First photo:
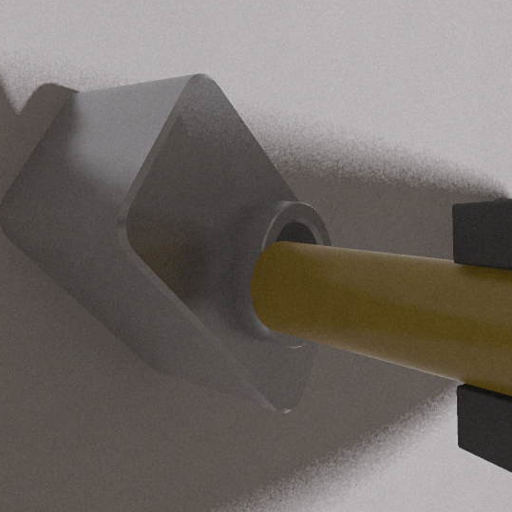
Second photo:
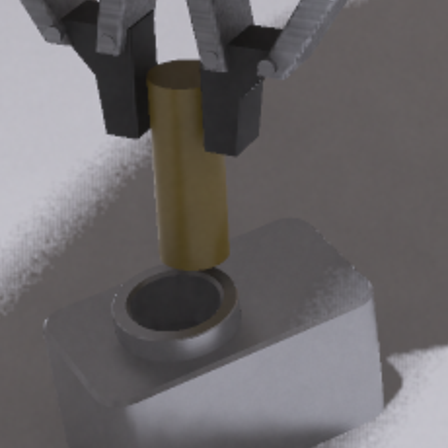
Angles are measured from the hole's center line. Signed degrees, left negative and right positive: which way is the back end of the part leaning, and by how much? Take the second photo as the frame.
+5°
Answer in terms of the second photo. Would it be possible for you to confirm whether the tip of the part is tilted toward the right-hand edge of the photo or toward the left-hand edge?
It is tilted toward the left-hand edge.
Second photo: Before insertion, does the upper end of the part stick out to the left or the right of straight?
right
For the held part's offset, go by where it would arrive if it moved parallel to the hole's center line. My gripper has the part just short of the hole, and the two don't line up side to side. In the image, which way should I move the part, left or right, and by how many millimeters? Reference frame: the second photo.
Left, 7 mm
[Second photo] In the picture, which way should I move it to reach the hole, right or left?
left
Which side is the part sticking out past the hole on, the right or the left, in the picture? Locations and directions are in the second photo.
right
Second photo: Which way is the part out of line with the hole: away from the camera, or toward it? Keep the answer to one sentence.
It is out of line away from the camera.
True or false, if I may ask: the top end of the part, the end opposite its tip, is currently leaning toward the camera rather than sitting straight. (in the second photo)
False
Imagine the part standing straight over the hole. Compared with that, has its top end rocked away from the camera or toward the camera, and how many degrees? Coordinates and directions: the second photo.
Away from the camera, 8 degrees.
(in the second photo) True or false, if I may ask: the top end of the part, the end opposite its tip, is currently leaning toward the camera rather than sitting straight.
False
